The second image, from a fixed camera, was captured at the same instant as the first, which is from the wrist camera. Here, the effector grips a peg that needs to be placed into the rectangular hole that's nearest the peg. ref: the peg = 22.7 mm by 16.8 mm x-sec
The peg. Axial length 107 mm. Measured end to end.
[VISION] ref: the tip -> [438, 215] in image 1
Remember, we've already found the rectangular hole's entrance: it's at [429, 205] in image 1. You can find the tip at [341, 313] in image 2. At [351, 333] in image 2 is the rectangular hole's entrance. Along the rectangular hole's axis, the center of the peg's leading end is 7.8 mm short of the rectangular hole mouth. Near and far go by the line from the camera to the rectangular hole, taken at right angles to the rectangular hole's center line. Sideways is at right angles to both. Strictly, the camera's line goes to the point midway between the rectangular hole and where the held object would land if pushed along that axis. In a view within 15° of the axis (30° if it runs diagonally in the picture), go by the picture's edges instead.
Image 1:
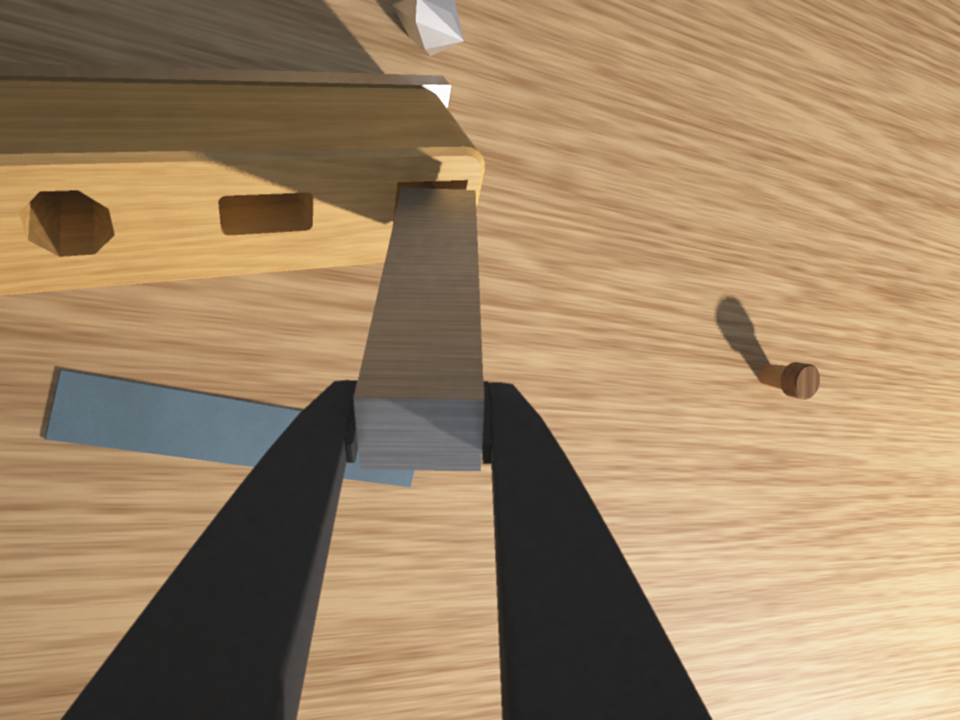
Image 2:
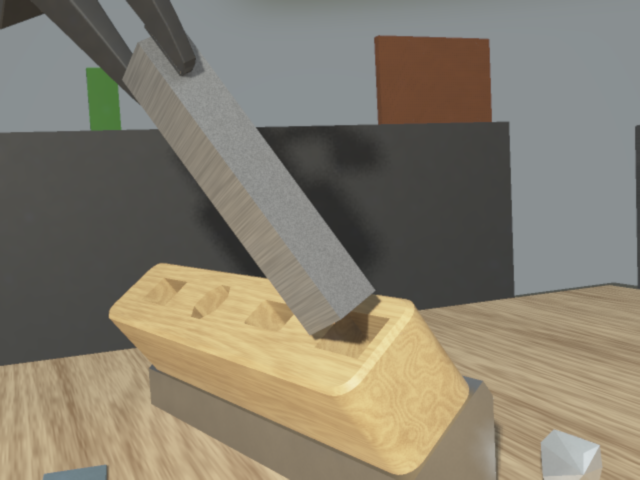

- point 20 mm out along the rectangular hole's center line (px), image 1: [451, 242]
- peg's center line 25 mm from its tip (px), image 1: [435, 248]
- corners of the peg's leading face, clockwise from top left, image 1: [401, 187], [475, 190], [474, 241], [403, 239]
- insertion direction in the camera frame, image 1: [-0.37, -0.70, 0.61]
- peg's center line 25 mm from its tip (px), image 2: [296, 252]
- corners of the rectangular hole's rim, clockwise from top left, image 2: [345, 310], [390, 318], [357, 359], [314, 347]
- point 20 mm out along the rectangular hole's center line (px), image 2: [319, 290]
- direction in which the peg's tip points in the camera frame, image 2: [0.59, 0.81, -0.01]
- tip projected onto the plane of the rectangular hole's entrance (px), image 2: [353, 329]
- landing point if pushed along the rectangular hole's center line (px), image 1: [430, 201]

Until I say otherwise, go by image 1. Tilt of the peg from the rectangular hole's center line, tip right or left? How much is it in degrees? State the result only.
13° right

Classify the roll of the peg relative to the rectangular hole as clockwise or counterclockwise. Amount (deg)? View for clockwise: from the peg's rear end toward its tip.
6° counterclockwise

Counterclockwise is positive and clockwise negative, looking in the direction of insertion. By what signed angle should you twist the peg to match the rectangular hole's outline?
-6°

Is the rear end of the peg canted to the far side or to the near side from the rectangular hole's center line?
near side

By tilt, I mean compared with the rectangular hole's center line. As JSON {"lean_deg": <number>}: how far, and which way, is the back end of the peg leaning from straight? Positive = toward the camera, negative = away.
{"lean_deg": 22}
